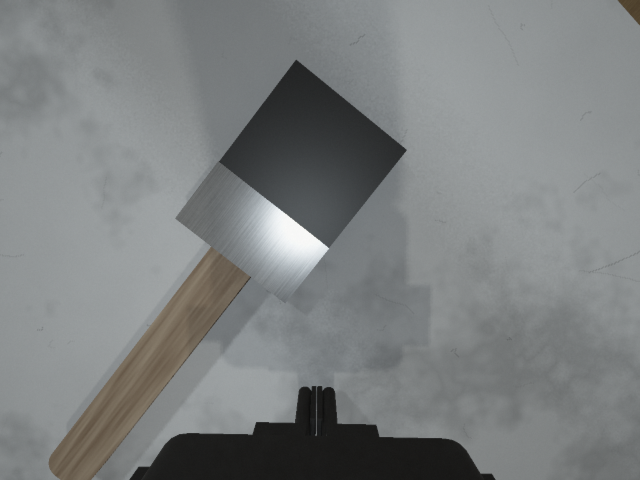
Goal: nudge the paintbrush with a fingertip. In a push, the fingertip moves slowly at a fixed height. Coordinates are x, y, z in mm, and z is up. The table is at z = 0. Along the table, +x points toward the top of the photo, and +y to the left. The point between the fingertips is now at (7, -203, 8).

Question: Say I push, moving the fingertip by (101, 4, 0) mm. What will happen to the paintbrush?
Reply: It slides, and turns counterclockwise by about 20° (seen from above).

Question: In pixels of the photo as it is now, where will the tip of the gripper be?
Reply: (306, 142)

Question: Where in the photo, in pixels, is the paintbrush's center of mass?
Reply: (236, 257)

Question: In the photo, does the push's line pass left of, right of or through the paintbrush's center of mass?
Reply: Right of it

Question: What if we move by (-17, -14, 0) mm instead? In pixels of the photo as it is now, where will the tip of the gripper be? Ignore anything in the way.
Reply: (352, 445)

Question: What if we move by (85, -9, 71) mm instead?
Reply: (365, 158)

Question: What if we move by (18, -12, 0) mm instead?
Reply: (347, 361)

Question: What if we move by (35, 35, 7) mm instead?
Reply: (220, 323)
